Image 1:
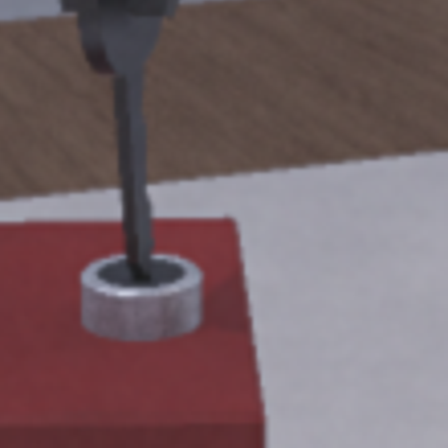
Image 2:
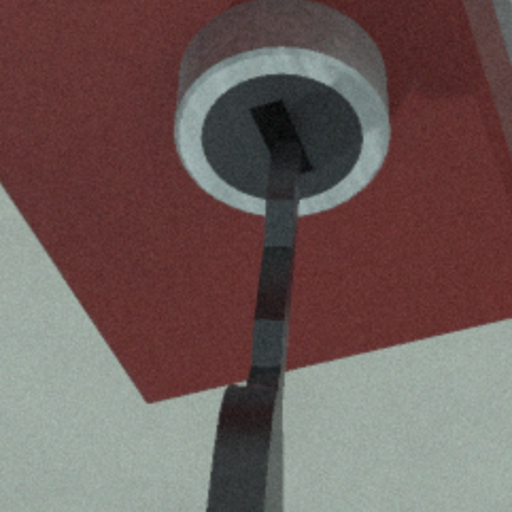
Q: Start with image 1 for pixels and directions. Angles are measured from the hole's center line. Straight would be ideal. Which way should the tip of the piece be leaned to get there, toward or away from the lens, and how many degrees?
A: Toward the lens, 1.5°
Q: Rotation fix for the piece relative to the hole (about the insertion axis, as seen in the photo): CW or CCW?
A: CCW
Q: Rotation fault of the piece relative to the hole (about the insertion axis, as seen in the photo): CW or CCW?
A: CW
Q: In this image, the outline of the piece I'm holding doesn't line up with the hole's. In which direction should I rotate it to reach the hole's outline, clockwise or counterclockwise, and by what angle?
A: Counterclockwise, 19.4°.
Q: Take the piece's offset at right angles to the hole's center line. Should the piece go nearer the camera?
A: No
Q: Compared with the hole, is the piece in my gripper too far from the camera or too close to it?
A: It's too close to the camera.
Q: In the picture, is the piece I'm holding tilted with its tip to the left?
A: No
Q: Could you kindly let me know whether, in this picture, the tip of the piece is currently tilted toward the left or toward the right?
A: The tip is tilted toward the right.
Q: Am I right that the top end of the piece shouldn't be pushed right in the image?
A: No
